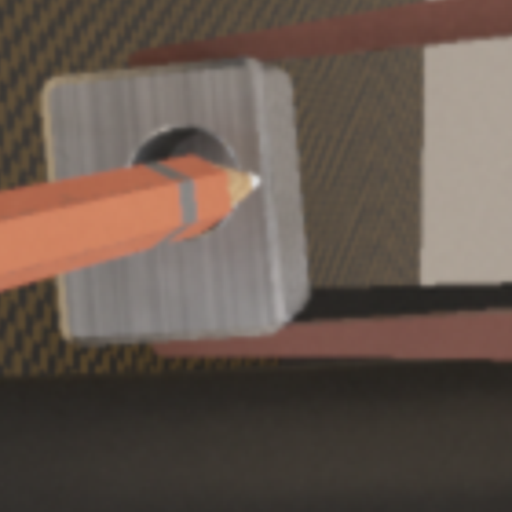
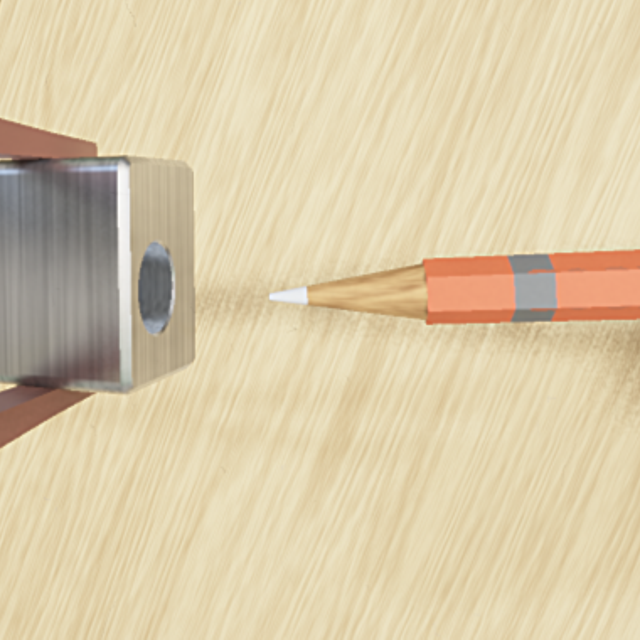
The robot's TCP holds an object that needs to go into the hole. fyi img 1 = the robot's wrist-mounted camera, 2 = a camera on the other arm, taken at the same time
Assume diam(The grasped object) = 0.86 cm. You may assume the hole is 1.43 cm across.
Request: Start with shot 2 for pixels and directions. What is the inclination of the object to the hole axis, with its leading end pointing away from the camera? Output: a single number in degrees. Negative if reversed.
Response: -13
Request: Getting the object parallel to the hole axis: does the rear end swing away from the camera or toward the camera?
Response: toward
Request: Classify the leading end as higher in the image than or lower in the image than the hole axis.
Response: lower
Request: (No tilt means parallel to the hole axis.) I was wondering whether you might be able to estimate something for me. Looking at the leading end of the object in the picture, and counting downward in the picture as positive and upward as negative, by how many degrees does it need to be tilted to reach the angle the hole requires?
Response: -4°
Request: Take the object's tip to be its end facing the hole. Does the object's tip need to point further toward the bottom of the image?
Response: No
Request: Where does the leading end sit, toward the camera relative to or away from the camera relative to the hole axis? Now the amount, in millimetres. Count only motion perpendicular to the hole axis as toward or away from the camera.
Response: toward, 12 mm
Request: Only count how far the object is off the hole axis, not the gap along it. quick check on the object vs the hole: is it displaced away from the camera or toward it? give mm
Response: toward the camera, 12 mm
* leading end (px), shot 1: (256, 180)
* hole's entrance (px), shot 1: (182, 182)
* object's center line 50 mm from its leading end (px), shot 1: (85, 220)
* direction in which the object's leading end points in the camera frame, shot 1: [0.52, -0.10, 0.85]
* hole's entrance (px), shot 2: (157, 287)
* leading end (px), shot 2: (269, 296)
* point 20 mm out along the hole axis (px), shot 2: (283, 291)
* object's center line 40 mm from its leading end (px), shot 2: (596, 285)
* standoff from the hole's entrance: 21 mm
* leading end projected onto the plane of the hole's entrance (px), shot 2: (126, 292)
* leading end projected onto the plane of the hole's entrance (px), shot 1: (273, 177)
